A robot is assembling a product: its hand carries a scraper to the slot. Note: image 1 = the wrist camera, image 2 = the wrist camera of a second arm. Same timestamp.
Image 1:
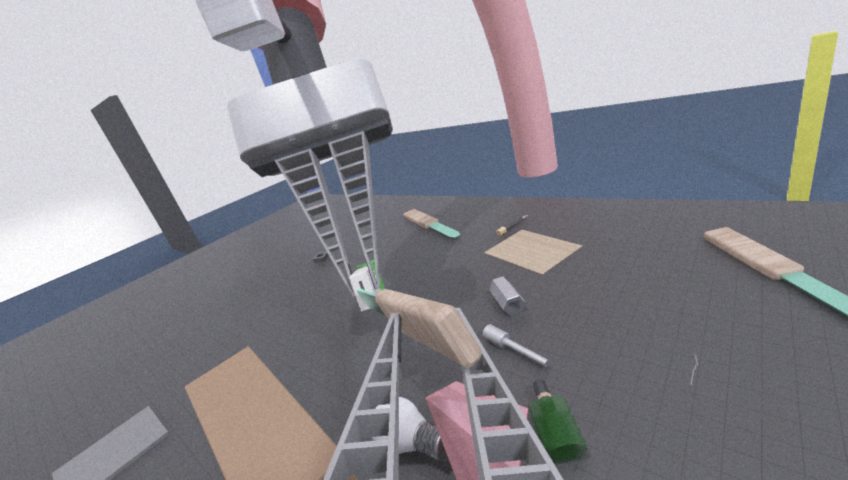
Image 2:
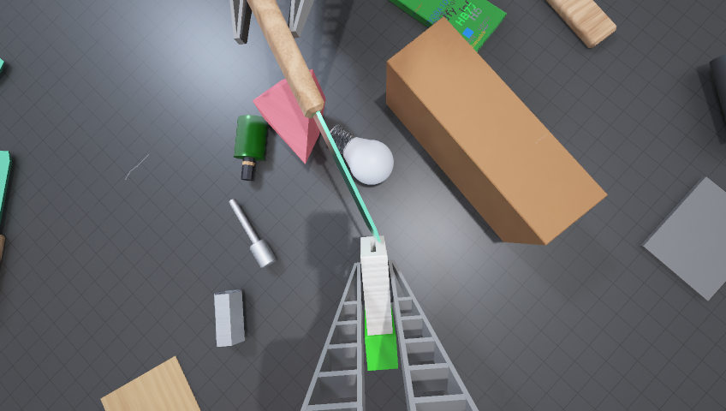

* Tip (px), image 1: [361, 297]
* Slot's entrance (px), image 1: [363, 291]
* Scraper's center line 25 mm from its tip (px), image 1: [370, 300]
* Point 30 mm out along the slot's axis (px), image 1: [358, 300]
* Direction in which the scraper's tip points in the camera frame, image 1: [-0.39, 0.06, 0.92]
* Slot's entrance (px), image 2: [373, 245]
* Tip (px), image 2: [377, 240]
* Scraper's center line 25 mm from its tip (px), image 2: [356, 197]
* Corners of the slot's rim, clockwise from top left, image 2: [370, 239], [375, 239], [376, 251], [370, 252]
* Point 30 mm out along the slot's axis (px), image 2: [368, 187]
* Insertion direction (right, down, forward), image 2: [0.08, 0.96, 0.25]
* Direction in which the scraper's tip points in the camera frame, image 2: [0.43, 0.88, 0.21]
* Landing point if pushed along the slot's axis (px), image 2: [377, 242]
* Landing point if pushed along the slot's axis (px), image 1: [361, 296]
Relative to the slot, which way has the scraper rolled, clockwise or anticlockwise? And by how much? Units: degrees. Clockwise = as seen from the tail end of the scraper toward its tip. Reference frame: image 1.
Anticlockwise, 15°
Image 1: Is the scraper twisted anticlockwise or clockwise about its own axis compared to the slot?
Anticlockwise
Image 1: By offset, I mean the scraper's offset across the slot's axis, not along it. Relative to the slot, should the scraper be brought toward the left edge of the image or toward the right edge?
It should be brought toward the right edge.
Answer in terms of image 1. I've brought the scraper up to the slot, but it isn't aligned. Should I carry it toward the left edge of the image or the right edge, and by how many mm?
The right edge, 1.6 mm
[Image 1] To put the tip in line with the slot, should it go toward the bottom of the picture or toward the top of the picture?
Up
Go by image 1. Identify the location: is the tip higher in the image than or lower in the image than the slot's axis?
Lower
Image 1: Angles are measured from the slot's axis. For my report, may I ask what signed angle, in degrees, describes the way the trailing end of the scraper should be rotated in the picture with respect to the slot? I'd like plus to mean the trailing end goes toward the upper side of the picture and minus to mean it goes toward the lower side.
-5°
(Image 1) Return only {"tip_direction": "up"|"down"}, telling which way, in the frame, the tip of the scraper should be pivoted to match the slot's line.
{"tip_direction": "up"}
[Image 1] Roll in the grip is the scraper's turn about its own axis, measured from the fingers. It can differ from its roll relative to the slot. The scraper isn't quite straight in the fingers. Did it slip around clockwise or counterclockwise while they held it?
It slipped around counterclockwise, 30 degrees.
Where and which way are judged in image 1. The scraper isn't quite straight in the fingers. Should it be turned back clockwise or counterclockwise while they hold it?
It should be turned back clockwise, 30 degrees.
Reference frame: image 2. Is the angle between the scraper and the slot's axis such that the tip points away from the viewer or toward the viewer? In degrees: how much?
Toward, 1°
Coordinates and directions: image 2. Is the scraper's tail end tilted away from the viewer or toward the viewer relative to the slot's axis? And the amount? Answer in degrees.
Away, 1°
